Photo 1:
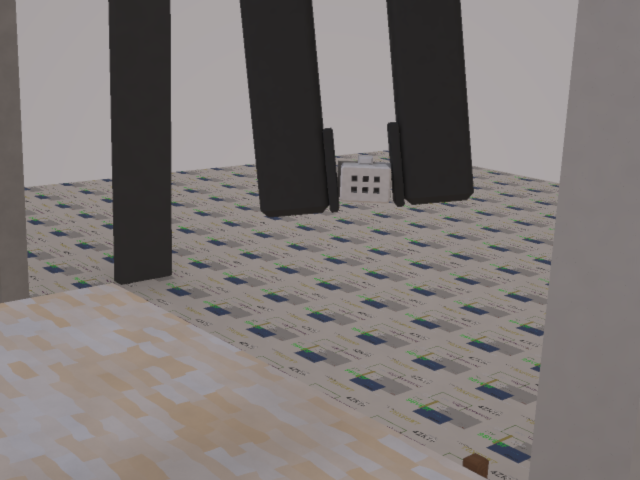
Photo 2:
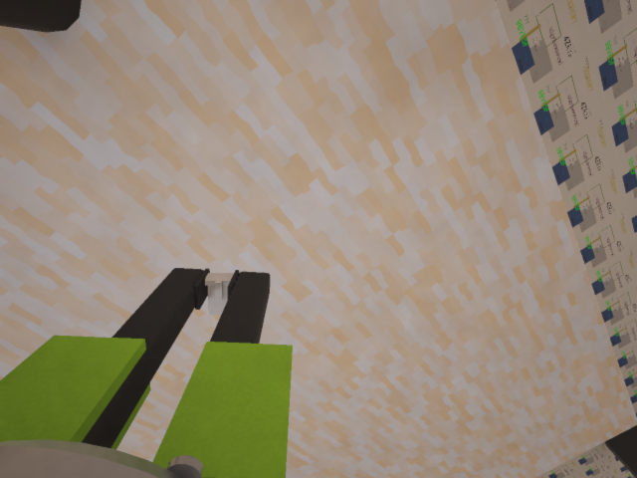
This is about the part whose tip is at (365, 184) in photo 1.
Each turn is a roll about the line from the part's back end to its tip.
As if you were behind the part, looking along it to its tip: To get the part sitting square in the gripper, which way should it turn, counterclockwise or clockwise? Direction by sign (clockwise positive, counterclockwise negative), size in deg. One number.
8

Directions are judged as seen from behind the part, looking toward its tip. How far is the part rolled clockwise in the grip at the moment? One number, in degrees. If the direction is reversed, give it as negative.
-8

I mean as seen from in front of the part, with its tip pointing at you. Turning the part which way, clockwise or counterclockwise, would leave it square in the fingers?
counterclockwise

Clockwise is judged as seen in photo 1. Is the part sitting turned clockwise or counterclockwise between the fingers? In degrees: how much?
8° clockwise
